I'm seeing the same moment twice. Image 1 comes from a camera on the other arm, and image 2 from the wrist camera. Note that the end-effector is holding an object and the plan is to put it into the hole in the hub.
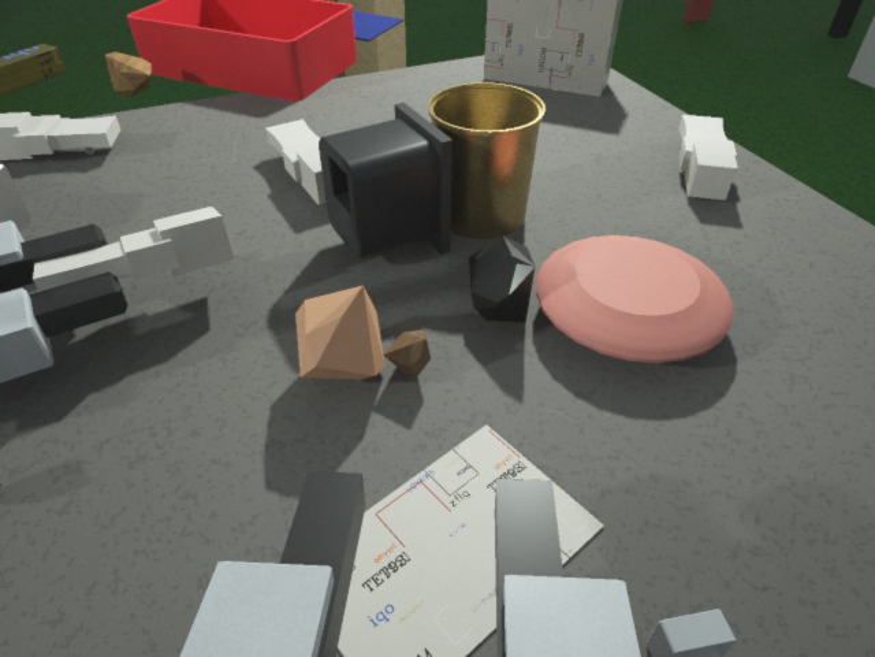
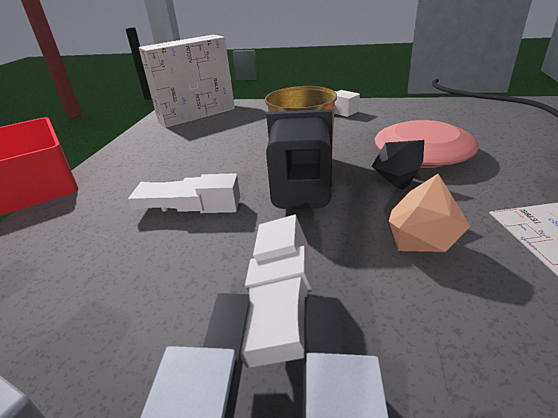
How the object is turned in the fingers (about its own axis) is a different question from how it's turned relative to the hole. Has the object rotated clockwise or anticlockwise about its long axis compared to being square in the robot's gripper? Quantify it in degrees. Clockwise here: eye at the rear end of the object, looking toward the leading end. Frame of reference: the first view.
Anticlockwise, 20°
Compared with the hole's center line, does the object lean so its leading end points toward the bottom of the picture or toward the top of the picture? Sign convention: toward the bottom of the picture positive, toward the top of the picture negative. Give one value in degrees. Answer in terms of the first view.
1
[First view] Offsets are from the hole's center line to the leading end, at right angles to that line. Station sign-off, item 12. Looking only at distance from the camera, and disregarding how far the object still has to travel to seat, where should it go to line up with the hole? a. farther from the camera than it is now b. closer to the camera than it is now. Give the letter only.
b
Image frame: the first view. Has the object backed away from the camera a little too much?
Yes
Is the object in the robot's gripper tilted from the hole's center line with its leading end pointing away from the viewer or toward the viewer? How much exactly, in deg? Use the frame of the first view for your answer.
Away, 1°
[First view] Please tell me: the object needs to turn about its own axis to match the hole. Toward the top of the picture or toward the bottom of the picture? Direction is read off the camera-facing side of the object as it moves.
Down
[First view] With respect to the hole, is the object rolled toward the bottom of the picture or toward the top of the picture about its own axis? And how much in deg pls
Up, 17°
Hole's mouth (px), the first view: (339, 186)
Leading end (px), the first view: (223, 232)
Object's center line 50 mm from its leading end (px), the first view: (102, 264)
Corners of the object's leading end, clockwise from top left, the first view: (213, 207), (221, 216), (234, 258), (225, 247)
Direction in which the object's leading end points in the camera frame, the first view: [0.87, -0.32, 0.38]
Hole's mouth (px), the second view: (303, 165)
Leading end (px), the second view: (284, 233)
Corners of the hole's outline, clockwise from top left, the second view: (285, 150), (319, 149), (320, 179), (287, 180)
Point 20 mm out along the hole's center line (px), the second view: (302, 181)
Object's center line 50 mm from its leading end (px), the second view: (276, 305)
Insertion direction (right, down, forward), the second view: [0.06, -0.56, 0.83]
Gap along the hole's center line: 52 mm
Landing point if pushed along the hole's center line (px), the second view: (288, 183)
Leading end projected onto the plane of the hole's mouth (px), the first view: (333, 201)
